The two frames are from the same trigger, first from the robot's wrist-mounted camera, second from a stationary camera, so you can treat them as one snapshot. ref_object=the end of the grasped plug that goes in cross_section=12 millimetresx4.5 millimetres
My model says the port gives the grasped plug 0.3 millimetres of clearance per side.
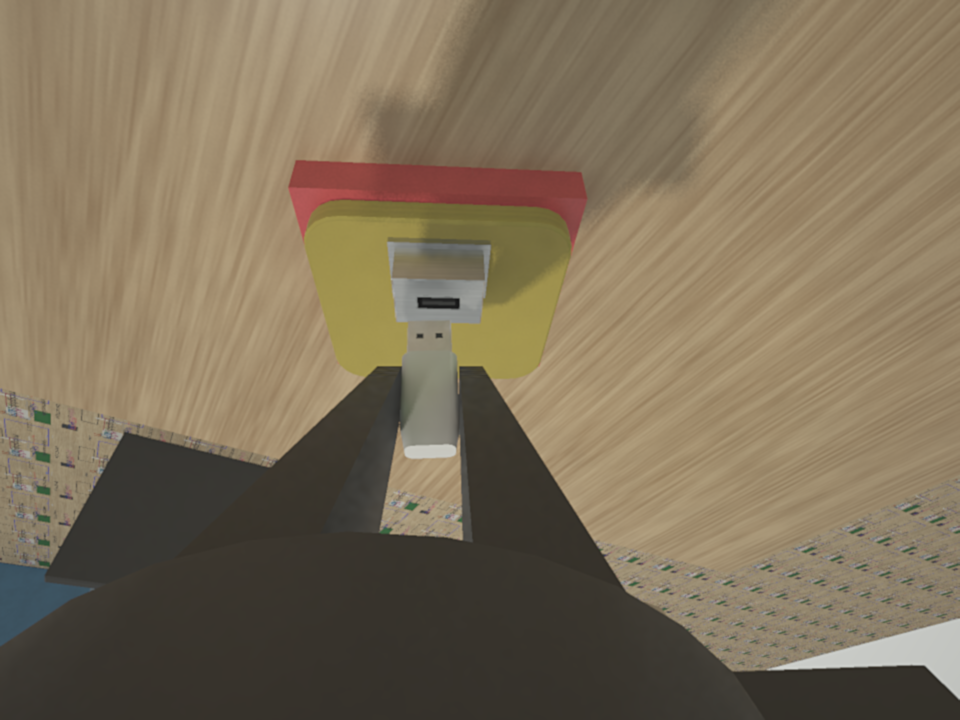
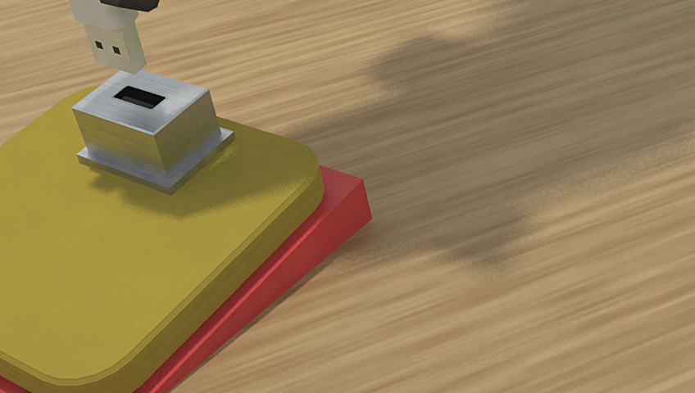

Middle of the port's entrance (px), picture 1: (438,303)
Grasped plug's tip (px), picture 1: (429,325)
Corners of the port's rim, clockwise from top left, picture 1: (416,296), (460,297), (459,309), (417,308)
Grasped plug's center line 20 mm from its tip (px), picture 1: (430,384)
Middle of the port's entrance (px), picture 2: (139,97)
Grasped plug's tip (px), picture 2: (121,63)
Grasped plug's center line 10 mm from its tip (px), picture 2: (109,25)
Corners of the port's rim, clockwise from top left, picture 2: (112,97), (127,85), (166,97), (151,109)
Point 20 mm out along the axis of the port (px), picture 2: (114,21)
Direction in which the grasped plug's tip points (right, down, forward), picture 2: [0.13, 0.76, 0.64]
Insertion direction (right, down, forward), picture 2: [0.16, 0.76, 0.63]
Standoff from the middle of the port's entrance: 8 mm
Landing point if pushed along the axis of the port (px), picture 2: (131,95)
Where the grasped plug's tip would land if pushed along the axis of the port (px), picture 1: (430,303)

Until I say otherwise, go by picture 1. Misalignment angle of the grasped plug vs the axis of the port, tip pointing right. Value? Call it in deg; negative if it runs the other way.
-2
